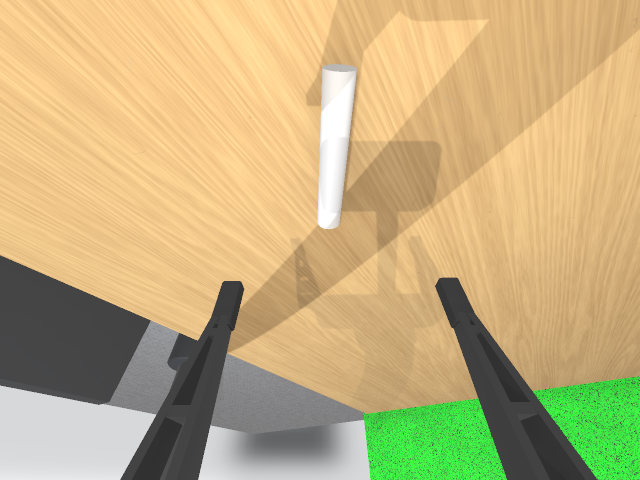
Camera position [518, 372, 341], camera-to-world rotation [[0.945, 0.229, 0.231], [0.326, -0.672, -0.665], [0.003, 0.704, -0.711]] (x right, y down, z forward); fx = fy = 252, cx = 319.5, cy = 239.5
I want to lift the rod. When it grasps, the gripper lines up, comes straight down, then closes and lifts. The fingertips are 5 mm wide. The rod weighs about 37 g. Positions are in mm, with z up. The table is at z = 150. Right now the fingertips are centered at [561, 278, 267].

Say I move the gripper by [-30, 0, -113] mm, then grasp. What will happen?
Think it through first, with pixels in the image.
Open fingertips: [235, 159] and [357, 156]
Their height above the table: 4 mm
Way in: clear.
The fingers overlap it by 17 mm from their tips.
Width at the pads: 20 mm
Once gripped, the pads press on it head-on.
Weight: about 37 g
Center of mass: [332, 161], 1 mm horizontally from the middle of where it's gripped
The pads can hold that.
Answer: It's held firmly, and lifts cleanly.

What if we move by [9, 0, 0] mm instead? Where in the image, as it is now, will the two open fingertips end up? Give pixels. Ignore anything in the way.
[261, 288] and [451, 285]

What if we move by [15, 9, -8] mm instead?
[277, 267] and [466, 264]

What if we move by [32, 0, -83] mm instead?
[309, 202] and [435, 200]

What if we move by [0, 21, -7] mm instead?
[252, 246] and [459, 243]

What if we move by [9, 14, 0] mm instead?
[266, 272] and [471, 268]

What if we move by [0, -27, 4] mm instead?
[235, 317] and [407, 314]

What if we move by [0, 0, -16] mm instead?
[249, 260] and [426, 257]

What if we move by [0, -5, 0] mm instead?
[242, 289] and [430, 287]
